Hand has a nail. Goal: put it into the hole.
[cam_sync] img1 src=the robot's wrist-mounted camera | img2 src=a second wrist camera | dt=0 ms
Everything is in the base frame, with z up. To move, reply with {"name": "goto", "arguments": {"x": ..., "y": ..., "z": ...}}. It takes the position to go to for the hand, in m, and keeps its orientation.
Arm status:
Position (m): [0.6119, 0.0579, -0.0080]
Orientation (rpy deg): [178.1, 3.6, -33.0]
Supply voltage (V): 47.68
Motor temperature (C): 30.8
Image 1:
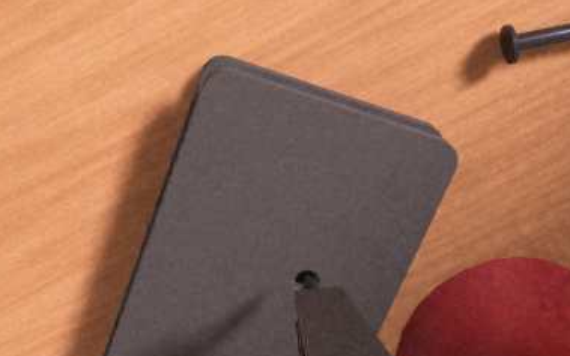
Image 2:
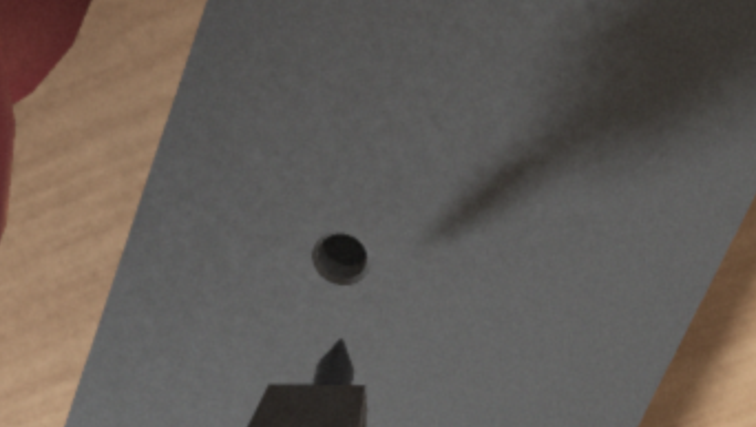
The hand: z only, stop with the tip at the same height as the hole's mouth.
{"name": "goto", "arguments": {"x": 0.6119, "y": 0.0579, "z": -0.0152}}
